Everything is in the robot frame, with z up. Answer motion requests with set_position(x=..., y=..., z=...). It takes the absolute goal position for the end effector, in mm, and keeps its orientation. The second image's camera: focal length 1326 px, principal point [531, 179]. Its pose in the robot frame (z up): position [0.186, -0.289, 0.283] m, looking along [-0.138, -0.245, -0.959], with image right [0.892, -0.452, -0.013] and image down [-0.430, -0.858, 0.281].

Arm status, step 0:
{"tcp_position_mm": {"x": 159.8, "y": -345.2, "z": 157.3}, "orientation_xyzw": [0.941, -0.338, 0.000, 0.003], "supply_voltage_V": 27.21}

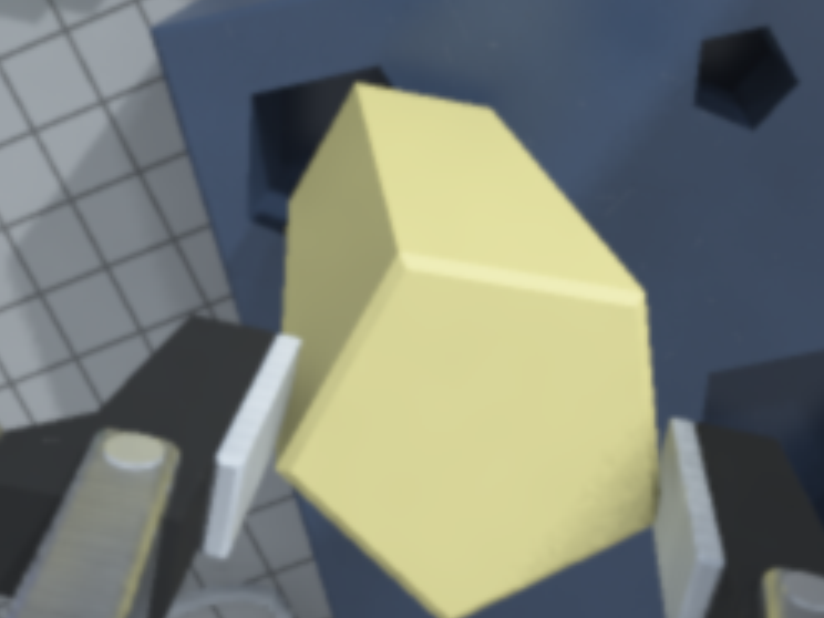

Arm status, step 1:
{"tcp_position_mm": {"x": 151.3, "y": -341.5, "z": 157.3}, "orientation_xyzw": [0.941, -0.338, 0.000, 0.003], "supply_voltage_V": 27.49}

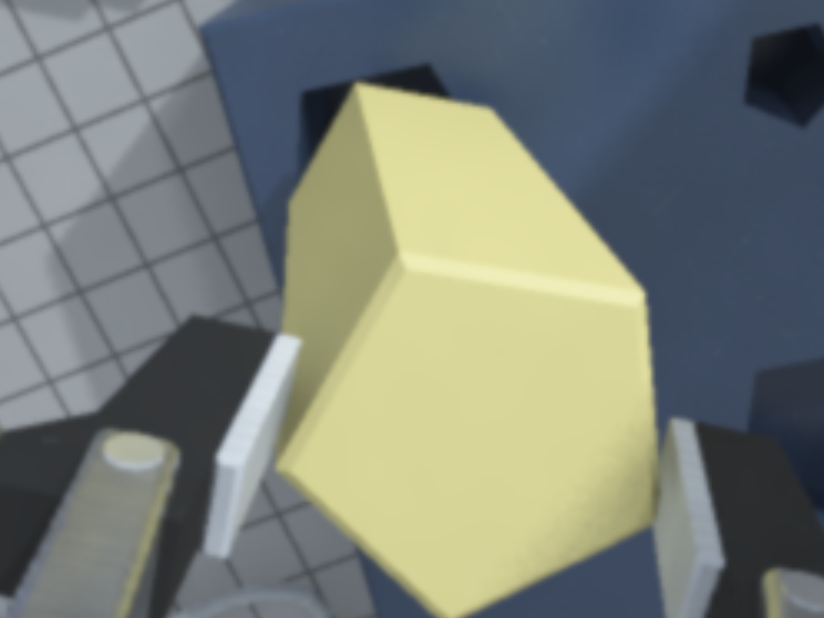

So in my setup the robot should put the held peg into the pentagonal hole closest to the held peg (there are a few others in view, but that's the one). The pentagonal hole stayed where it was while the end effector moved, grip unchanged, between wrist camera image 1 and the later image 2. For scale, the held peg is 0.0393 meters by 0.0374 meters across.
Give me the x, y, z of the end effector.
{"x": 151.3, "y": -341.5, "z": 157.3}

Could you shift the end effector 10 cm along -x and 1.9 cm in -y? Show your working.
Now at {"x": 151.3, "y": -341.5, "z": 157.3}
Move by {"x": -100.0, "y": -19.0, "z": 0.0}
x: 151.3 - 100.0 = 51.3
y: -341.5 - 19.0 = -360.5
z: 157.3 + 0.0 = 157.3
Answer: set_position(x=51.3, y=-360.5, z=157.3)
